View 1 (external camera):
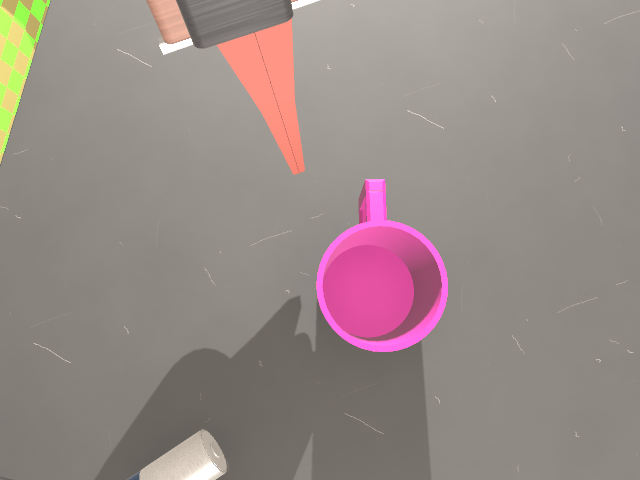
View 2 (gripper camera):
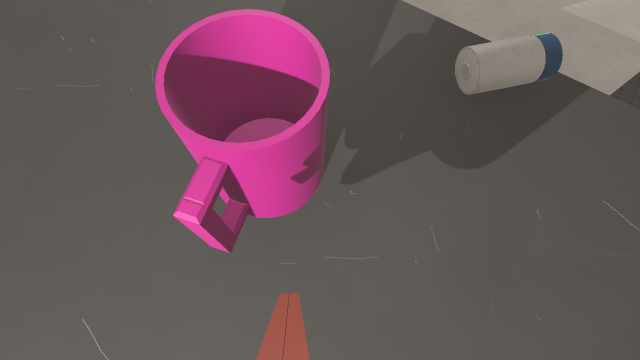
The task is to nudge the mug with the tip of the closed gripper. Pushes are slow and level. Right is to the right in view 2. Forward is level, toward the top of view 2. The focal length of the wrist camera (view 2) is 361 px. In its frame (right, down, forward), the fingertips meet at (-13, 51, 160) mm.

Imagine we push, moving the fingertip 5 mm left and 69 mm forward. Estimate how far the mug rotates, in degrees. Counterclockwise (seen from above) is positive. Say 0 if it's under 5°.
11

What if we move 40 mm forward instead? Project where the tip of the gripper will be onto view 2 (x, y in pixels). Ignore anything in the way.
(292, 209)

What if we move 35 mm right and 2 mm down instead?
(366, 296)
